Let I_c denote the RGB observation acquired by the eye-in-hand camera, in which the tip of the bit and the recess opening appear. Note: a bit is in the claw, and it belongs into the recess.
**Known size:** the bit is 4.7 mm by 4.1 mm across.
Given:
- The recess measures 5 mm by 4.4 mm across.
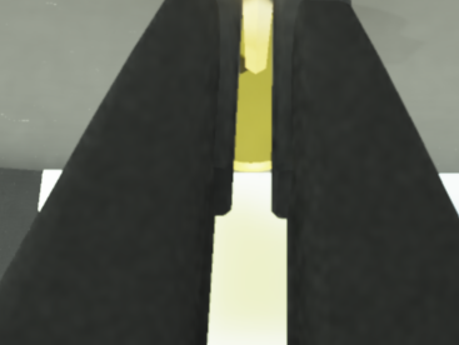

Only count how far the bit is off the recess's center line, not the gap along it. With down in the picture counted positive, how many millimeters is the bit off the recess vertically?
4.4 mm
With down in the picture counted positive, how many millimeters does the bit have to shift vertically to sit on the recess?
-4.4 mm
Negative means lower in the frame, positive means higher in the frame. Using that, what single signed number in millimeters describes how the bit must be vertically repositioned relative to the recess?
+4.4 mm
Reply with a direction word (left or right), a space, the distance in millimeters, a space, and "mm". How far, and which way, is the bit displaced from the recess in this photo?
right 3.4 mm
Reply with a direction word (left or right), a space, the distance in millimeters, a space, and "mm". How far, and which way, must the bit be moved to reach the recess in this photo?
left 3.4 mm
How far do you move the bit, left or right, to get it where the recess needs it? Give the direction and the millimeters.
3.4 mm left
